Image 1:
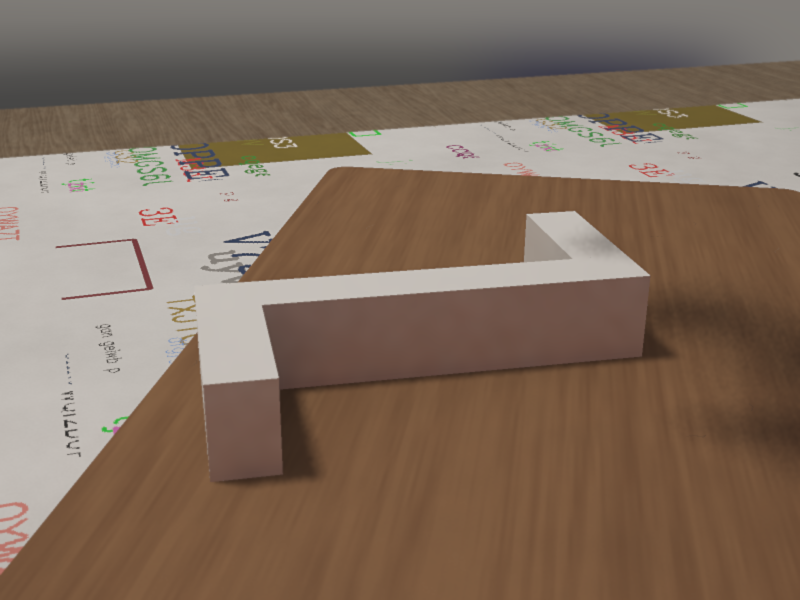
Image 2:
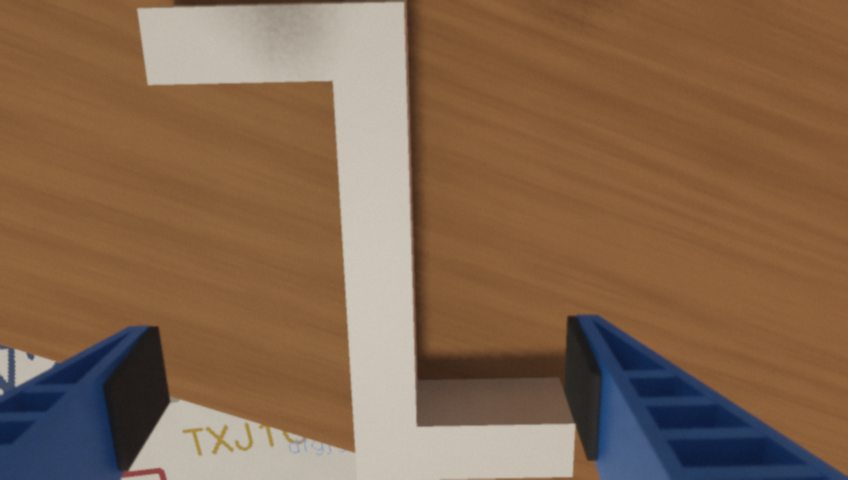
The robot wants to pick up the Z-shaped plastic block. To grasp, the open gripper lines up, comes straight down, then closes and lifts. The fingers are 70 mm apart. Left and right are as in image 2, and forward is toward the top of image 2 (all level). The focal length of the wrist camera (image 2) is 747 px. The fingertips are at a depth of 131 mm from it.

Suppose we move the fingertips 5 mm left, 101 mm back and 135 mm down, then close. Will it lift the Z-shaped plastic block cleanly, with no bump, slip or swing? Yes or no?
No

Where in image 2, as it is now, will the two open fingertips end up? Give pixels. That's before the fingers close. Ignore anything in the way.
(294, 428) and (473, 424)
